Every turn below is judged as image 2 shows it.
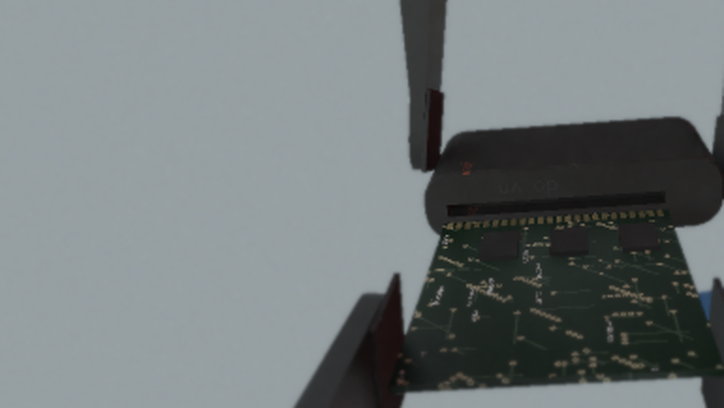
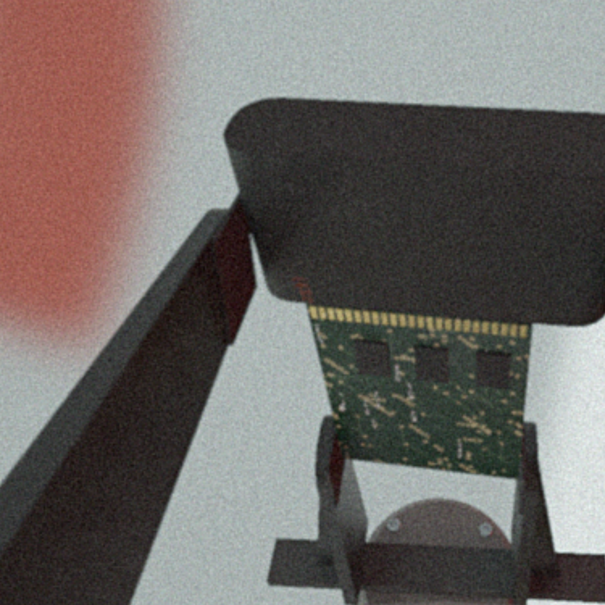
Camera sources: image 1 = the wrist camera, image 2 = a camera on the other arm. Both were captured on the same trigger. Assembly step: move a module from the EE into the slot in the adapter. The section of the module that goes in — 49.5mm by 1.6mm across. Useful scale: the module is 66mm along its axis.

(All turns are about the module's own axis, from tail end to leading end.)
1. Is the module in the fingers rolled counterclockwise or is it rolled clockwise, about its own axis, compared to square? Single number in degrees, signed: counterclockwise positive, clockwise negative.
-5
